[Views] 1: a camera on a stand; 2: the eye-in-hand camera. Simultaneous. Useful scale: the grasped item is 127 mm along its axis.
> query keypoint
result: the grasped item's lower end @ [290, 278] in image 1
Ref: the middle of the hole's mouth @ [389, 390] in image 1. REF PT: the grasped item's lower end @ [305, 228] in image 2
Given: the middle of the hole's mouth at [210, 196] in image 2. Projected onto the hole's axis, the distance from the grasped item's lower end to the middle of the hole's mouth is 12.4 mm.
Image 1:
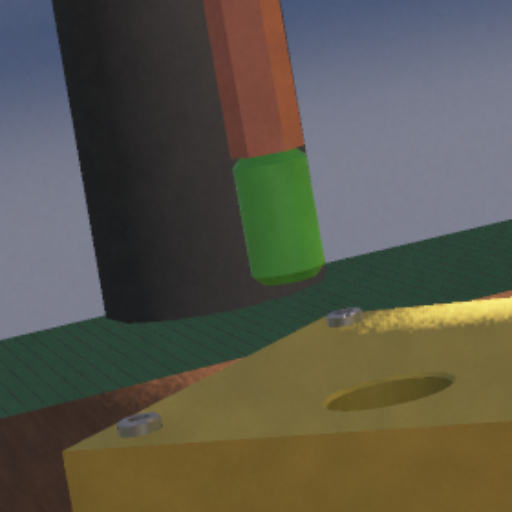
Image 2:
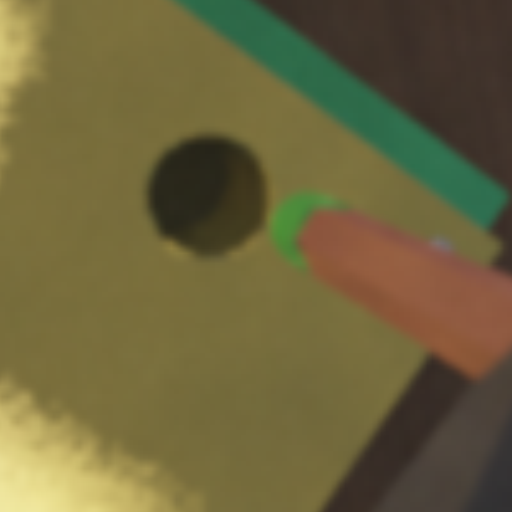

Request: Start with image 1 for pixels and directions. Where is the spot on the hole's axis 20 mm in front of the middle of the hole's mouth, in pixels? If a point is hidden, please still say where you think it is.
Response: [353, 189]
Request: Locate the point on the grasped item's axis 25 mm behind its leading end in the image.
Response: [245, 27]
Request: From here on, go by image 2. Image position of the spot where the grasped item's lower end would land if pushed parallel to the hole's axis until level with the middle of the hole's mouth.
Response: [281, 215]
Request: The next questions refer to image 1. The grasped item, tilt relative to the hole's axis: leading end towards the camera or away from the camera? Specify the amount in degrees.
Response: 0 deg
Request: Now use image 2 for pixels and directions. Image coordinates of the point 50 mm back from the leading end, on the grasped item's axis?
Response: [442, 300]
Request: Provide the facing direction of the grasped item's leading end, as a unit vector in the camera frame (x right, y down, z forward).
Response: [-0.33, -0.22, 0.92]
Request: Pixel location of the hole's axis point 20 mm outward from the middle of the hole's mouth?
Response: [243, 216]
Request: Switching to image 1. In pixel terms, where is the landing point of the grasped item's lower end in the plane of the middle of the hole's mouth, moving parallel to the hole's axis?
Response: [312, 403]
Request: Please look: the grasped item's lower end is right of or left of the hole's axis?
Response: Left
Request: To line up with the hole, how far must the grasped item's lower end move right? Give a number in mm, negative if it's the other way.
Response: 7.5
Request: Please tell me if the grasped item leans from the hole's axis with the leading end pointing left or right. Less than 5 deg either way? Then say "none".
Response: none
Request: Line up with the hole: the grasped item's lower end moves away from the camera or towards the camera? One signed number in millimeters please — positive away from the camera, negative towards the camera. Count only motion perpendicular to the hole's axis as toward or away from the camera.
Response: -1.3
